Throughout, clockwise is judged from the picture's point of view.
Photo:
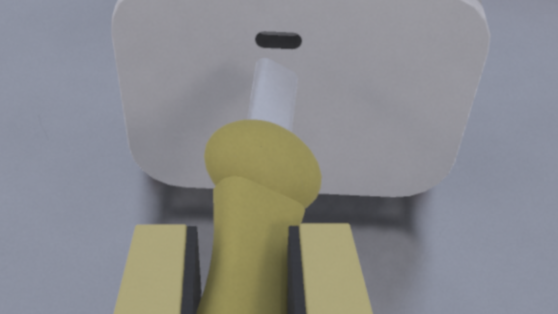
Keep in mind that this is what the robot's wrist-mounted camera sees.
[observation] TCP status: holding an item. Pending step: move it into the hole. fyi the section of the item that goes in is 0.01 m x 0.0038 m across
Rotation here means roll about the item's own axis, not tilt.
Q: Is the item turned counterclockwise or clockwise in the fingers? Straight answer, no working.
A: clockwise
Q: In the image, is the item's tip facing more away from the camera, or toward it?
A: away
